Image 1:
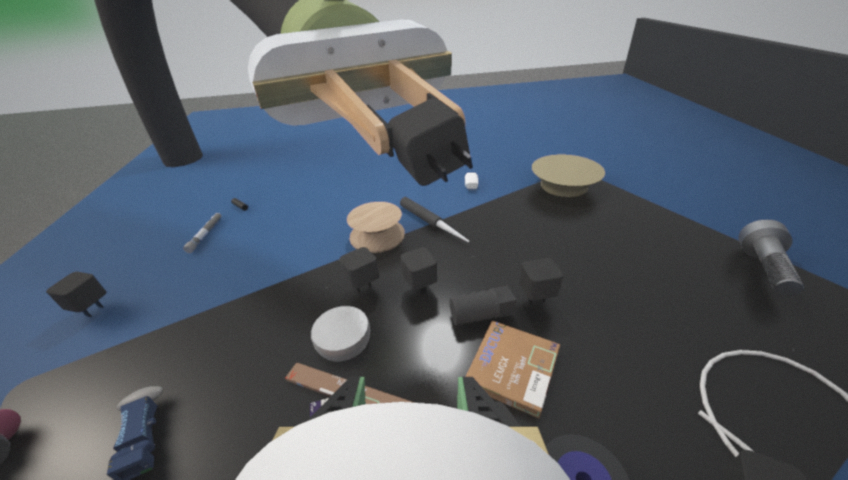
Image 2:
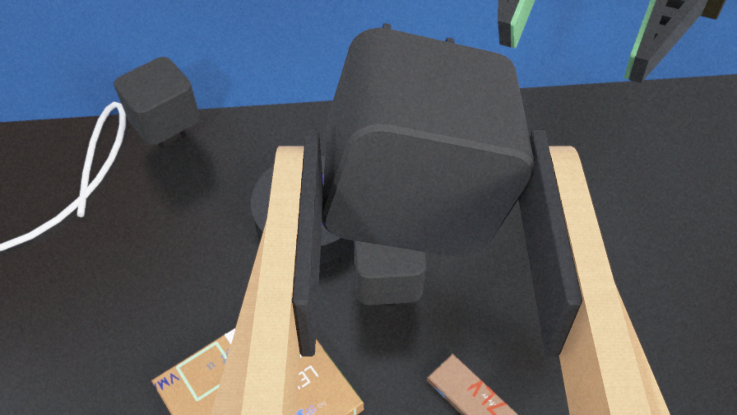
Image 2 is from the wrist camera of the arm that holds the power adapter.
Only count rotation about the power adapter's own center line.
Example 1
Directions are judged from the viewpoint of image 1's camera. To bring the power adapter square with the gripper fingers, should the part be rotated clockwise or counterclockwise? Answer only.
clockwise
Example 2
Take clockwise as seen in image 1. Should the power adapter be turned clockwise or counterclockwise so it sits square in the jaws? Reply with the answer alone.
clockwise
